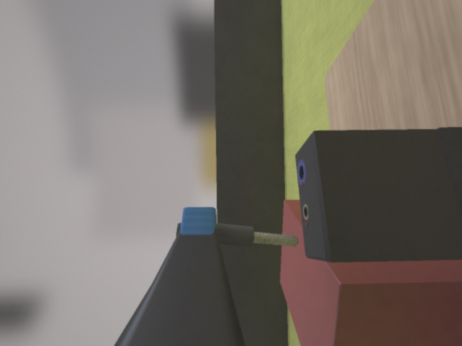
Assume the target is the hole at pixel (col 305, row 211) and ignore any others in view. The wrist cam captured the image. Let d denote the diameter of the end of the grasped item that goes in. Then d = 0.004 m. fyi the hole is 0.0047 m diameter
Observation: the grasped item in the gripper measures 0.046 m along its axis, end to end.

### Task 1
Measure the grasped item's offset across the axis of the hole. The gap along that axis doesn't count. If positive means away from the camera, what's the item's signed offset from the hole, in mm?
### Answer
-9 mm
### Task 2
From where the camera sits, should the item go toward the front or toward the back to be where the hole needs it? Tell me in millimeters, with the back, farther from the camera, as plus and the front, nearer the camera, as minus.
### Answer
+9 mm
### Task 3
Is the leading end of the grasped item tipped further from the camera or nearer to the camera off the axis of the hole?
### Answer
Further
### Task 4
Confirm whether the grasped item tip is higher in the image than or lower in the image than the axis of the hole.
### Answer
Lower
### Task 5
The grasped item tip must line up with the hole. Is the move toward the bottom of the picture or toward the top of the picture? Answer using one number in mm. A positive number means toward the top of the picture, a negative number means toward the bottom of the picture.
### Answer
12
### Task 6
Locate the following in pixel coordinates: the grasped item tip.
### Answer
(296, 241)
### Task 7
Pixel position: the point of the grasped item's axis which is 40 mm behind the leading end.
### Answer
(193, 231)
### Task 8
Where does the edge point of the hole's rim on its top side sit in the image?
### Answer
(305, 206)
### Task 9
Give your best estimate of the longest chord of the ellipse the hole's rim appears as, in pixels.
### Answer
11 px
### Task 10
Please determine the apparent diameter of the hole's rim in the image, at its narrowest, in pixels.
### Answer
3 px
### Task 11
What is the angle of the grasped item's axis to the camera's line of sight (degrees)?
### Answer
66.3°
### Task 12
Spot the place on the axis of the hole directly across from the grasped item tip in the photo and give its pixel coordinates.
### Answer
(288, 212)
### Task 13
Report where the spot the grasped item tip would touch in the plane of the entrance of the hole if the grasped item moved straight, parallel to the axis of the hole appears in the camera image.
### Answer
(315, 240)
